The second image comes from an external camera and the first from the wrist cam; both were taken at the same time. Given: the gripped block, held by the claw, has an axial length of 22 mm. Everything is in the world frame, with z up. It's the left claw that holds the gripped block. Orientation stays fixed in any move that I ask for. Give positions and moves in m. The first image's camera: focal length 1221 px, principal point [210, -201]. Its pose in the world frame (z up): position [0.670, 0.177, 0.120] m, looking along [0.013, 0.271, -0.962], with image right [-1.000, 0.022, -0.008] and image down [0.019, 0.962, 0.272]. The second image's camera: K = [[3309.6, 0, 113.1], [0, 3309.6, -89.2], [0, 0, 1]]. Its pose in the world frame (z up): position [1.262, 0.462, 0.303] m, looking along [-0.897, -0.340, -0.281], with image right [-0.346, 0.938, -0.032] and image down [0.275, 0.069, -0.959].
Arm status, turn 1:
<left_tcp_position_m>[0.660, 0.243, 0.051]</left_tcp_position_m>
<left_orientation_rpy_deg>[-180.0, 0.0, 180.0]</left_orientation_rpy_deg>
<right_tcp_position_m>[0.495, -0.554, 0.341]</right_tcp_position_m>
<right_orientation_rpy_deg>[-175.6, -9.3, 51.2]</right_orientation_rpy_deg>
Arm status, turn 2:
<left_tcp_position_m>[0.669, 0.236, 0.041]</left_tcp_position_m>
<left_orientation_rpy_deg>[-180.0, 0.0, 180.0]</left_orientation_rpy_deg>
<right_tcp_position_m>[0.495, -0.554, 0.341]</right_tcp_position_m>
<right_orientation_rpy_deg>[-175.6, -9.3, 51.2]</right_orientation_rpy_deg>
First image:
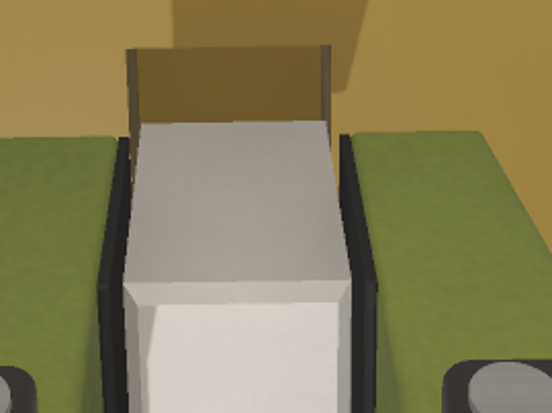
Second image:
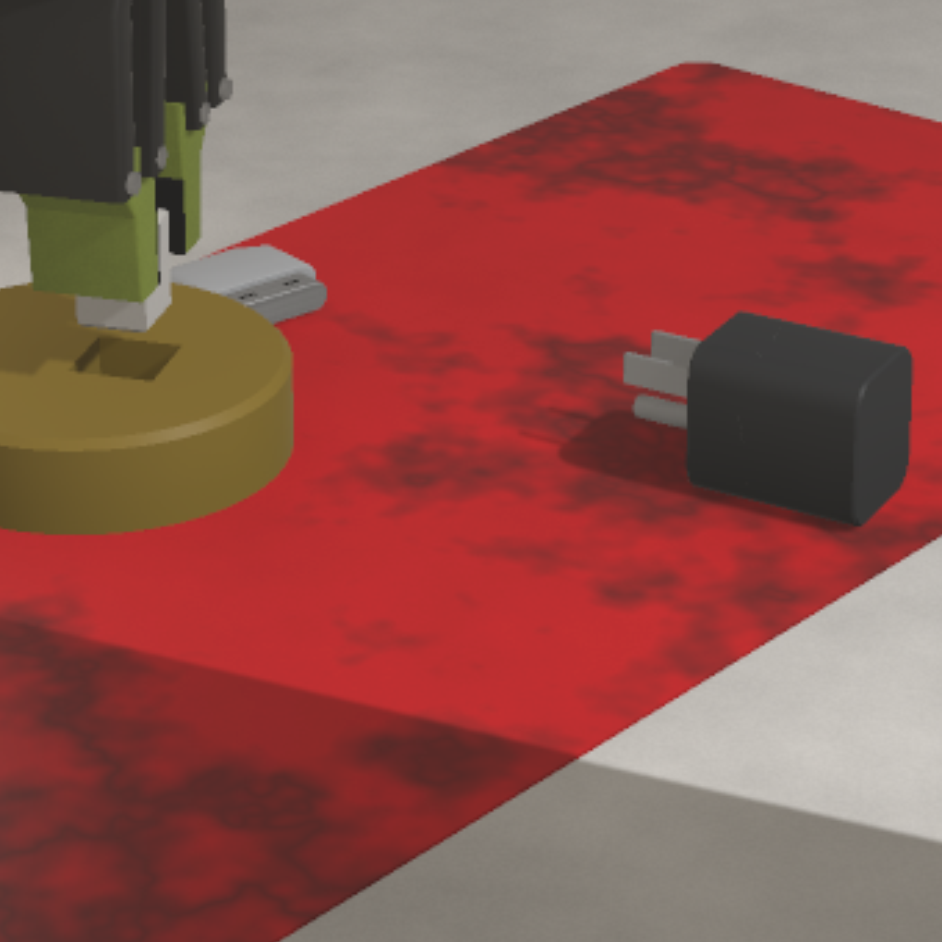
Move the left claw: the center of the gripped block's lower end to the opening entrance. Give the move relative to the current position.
[0.000, 0.000, -0.009]
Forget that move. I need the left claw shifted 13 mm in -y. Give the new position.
[0.669, 0.223, 0.041]
